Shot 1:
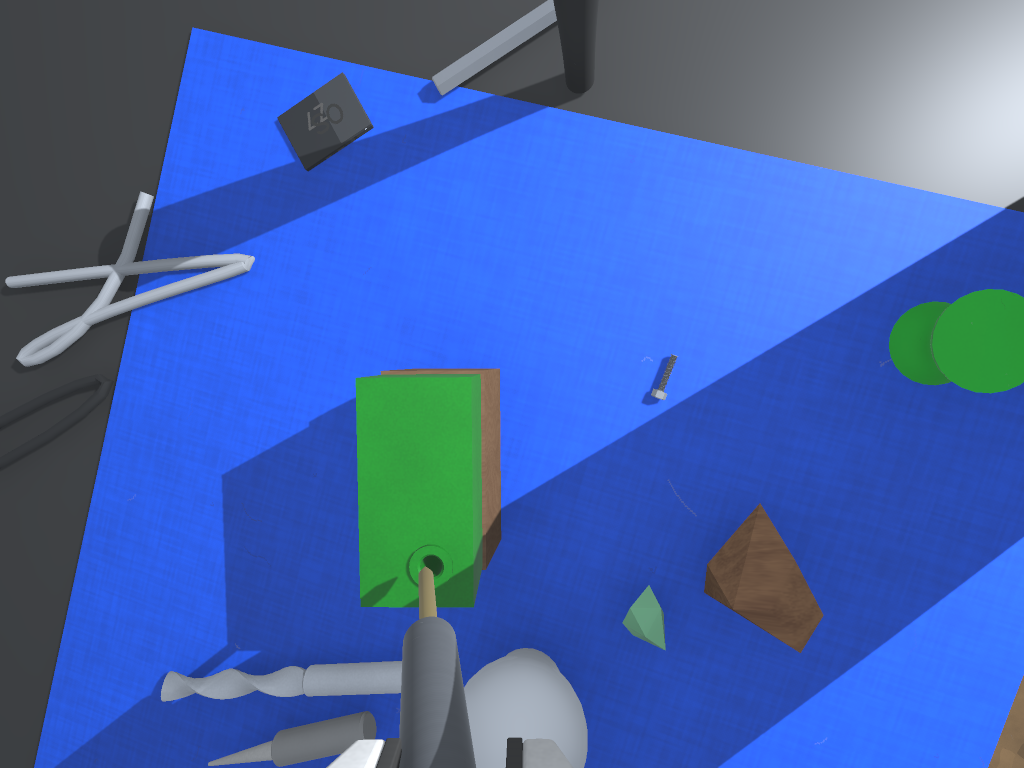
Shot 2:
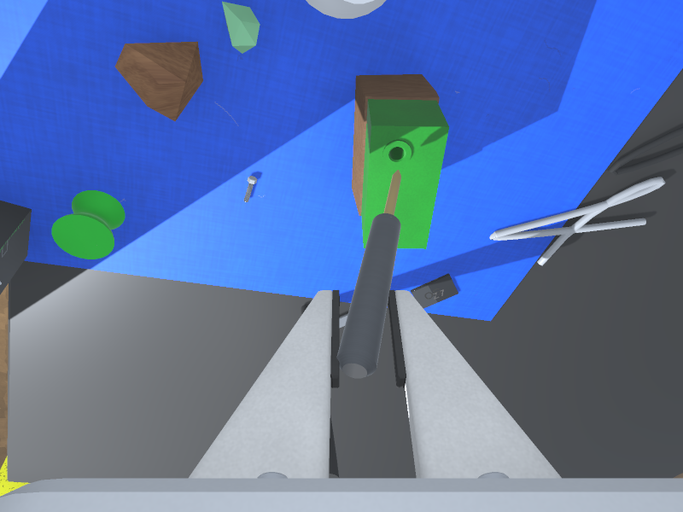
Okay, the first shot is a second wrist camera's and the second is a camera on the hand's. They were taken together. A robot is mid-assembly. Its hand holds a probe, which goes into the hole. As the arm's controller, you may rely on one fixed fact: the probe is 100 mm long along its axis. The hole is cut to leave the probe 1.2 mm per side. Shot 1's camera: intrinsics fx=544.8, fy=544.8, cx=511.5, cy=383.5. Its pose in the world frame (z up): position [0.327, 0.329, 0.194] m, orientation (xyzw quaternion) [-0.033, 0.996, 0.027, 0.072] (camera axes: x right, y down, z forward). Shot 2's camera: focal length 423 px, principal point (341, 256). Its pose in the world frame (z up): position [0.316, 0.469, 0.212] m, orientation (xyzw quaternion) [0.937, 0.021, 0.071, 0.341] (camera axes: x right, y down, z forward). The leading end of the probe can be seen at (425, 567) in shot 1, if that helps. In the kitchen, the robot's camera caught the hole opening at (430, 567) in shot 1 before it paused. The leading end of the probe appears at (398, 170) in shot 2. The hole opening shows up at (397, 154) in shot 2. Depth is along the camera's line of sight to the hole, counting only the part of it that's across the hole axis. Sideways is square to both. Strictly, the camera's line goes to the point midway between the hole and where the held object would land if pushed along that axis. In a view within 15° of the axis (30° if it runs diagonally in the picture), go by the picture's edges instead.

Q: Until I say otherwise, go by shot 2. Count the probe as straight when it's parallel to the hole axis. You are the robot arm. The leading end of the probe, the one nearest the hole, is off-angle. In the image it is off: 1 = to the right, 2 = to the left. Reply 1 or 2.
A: 1
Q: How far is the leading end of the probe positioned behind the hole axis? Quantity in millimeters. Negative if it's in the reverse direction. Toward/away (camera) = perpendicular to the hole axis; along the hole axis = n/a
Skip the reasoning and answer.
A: 3.0
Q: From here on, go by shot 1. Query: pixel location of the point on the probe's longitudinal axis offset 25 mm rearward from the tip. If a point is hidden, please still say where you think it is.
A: (427, 609)
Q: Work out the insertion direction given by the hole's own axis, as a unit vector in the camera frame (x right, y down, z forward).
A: [0.03, -0.05, 1.00]
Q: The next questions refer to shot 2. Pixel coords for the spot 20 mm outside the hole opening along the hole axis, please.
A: (402, 177)
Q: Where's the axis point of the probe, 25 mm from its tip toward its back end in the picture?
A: (391, 202)
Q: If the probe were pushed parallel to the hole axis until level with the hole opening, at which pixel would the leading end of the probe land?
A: (396, 160)
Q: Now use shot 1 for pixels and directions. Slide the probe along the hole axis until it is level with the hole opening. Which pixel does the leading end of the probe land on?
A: (430, 556)
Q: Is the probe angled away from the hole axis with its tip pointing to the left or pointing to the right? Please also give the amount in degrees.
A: 10.3° left
